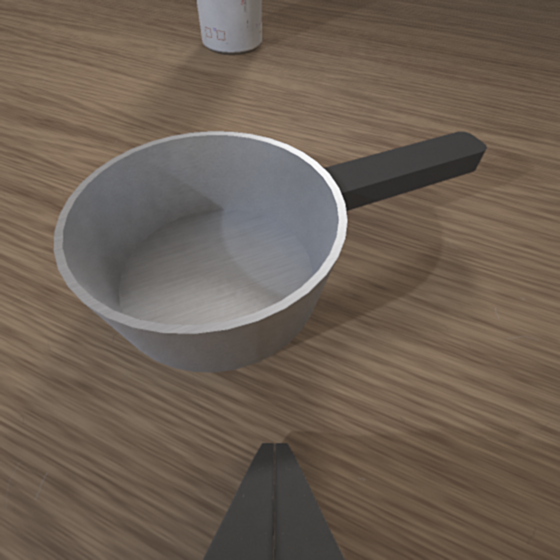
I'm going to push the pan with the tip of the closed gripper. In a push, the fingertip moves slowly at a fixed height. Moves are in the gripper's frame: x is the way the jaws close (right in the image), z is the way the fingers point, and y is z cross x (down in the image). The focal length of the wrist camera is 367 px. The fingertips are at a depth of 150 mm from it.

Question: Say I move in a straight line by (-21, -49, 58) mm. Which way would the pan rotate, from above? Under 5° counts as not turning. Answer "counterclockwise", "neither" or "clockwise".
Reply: neither

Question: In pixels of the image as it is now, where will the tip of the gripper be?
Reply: (237, 296)

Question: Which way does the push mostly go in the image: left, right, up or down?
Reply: up
